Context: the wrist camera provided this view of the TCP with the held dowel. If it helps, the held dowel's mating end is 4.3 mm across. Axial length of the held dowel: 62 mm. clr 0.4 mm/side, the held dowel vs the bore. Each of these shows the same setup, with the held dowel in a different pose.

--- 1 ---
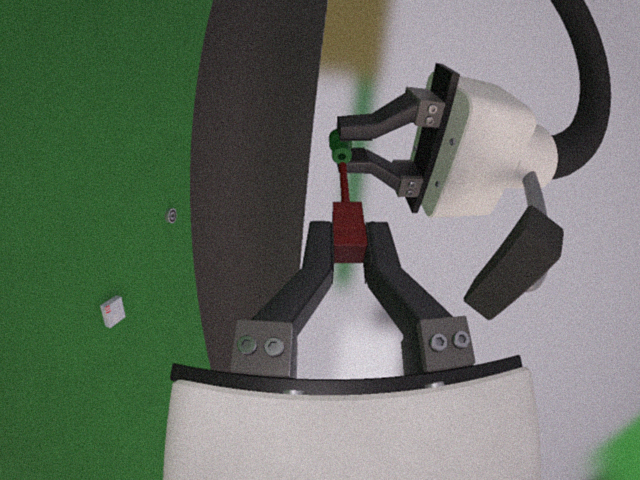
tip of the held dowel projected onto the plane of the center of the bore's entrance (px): (341, 156)

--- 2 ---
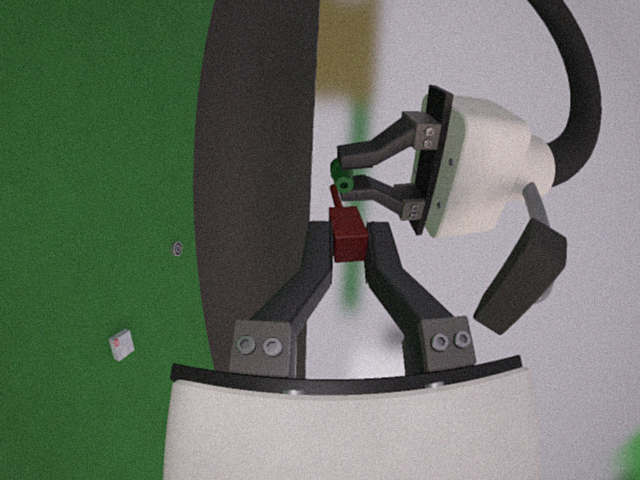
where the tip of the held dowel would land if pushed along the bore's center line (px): (332, 186)

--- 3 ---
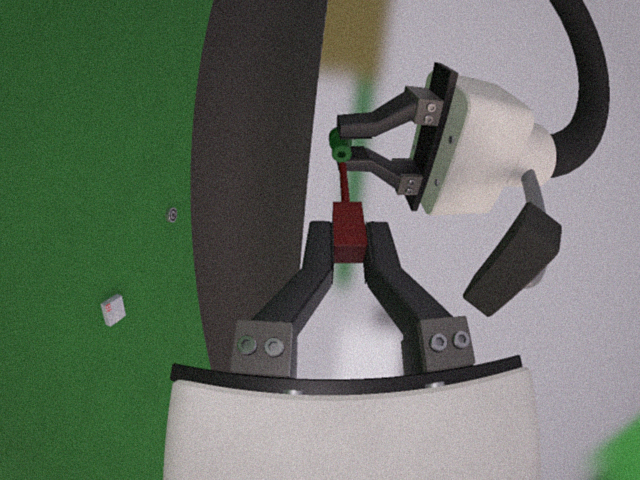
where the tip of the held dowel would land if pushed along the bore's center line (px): (341, 154)

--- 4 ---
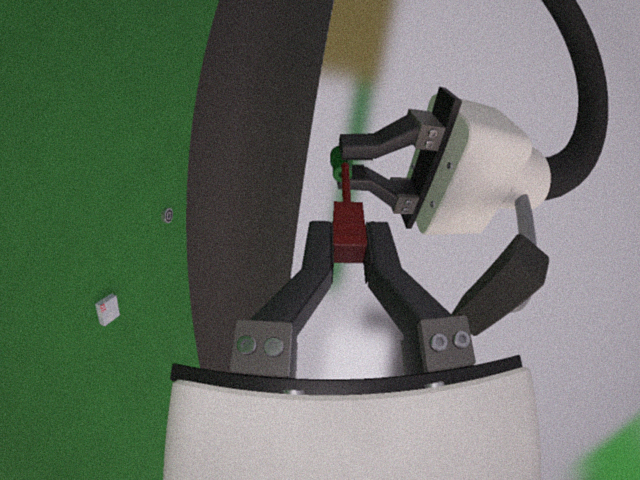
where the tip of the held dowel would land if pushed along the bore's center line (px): (344, 160)

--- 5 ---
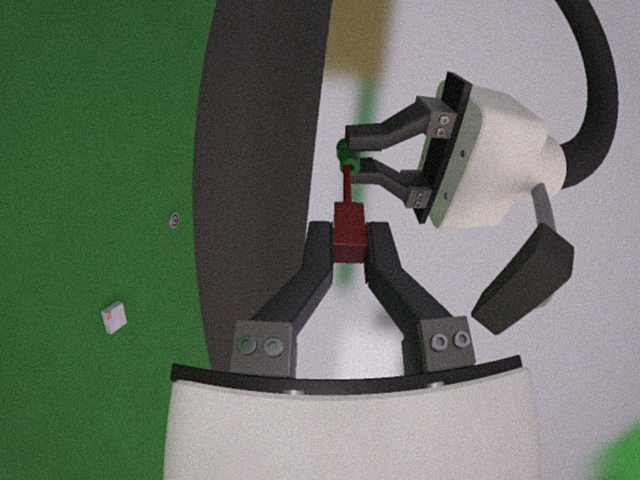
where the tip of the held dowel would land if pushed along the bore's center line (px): (346, 166)

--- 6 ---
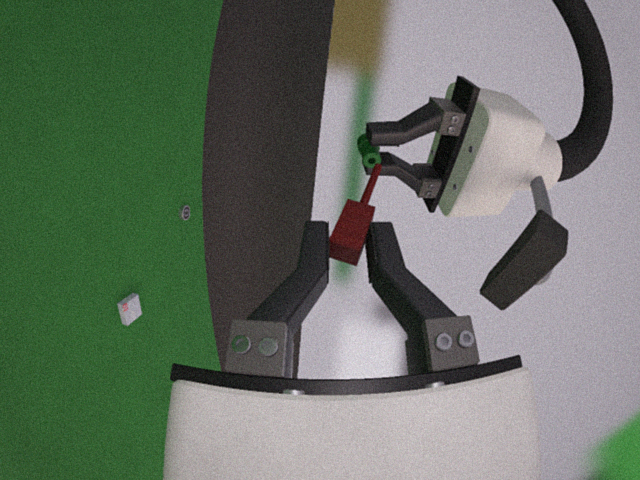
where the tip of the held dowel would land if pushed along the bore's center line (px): (373, 147)

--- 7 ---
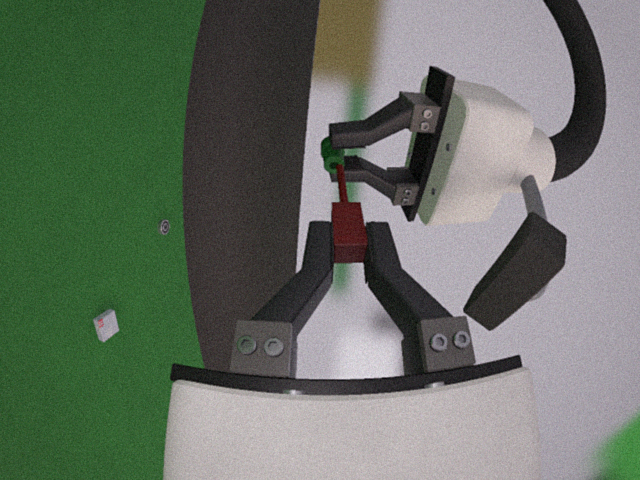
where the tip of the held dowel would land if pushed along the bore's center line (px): (339, 166)

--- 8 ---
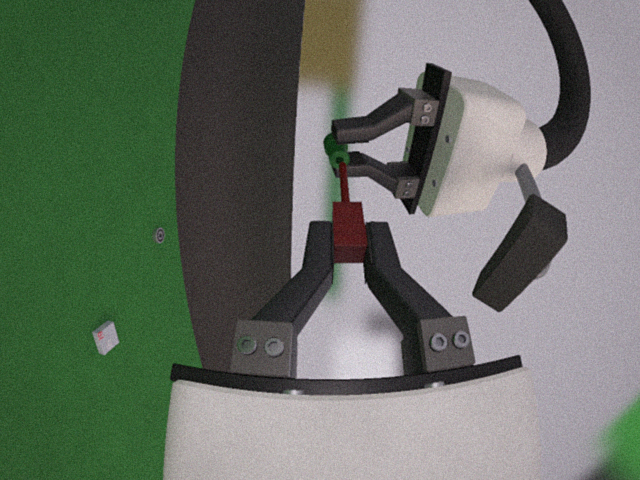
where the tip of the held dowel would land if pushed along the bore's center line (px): (341, 160)
